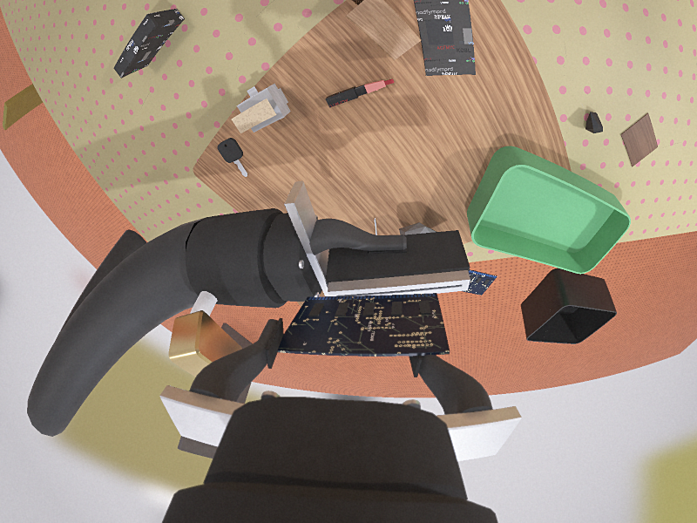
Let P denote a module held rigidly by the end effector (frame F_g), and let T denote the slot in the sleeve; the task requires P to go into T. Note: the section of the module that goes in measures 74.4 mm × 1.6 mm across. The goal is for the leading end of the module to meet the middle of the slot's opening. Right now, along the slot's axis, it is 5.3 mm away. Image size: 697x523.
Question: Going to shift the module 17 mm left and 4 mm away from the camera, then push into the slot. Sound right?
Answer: No. That move goes the wrong way. Swing the module's rear end 4 degrees right and 29 degrees away from the camera, pivoting on its leading end. Move the module 17 mm right and 4 mm away from the camera. Then push it straight in.

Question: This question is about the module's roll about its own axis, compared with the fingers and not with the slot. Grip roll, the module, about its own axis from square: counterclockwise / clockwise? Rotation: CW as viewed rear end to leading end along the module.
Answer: Counterclockwise

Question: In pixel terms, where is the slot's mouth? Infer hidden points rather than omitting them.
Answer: (399, 291)

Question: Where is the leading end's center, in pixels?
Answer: (370, 296)

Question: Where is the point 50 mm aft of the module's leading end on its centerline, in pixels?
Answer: (357, 353)

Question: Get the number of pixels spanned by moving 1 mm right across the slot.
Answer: 1.7

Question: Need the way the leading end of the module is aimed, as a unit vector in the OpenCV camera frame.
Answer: [0.17, -0.36, 0.92]

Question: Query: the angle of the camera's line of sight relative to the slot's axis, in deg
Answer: 56 degrees

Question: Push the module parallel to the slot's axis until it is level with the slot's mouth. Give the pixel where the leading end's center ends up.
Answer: (370, 288)

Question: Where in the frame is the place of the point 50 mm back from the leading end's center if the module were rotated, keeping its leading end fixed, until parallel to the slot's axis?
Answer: (370, 383)

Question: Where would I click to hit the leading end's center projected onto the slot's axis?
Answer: (400, 299)
